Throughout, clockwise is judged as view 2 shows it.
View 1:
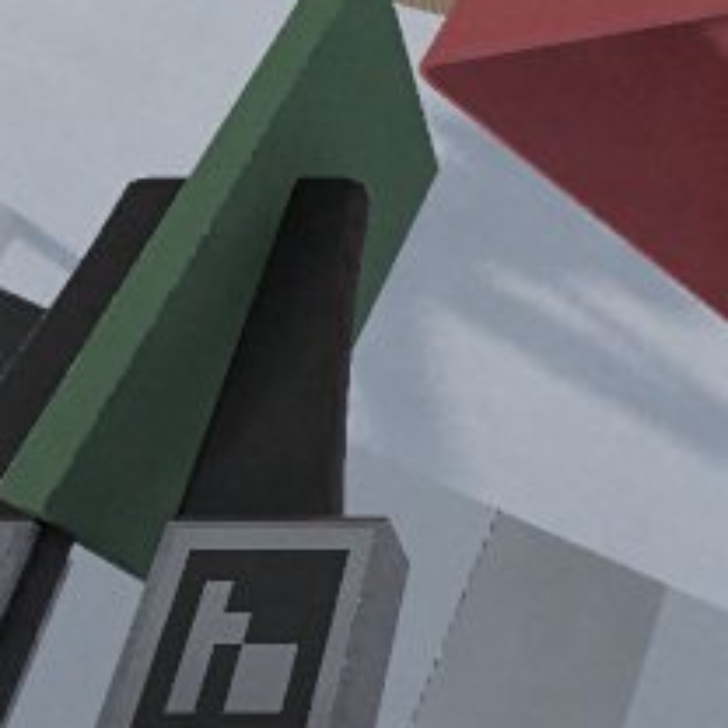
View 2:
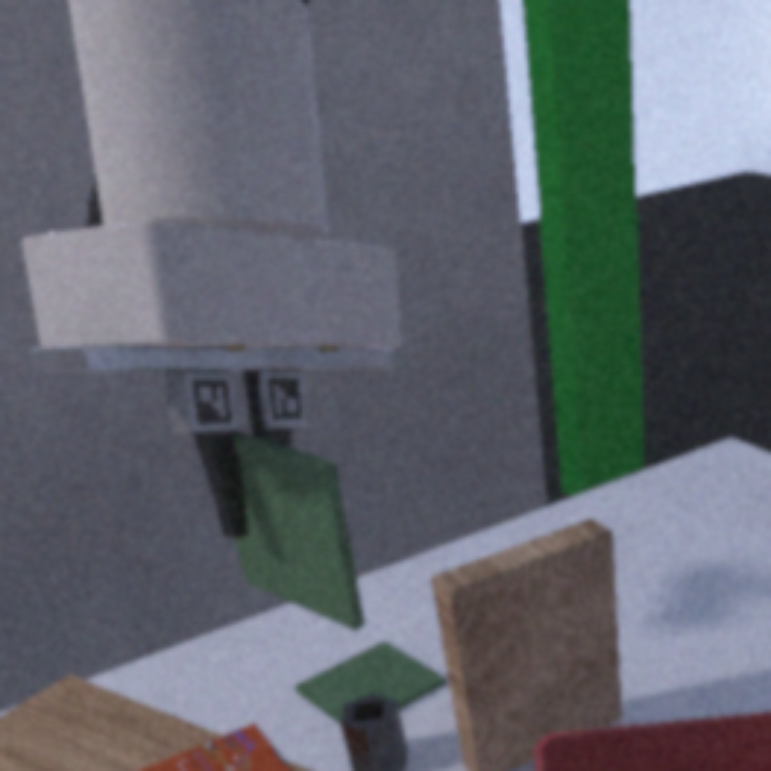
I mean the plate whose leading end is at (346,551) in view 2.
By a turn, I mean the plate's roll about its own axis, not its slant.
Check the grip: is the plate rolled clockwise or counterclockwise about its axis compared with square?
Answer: Counterclockwise
